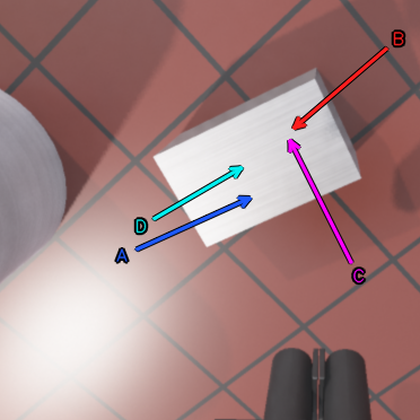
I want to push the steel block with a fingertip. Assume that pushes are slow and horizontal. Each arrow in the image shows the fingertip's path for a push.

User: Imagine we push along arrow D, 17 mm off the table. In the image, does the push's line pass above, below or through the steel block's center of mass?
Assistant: Through it

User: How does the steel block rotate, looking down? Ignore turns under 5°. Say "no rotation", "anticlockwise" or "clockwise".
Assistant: no rotation
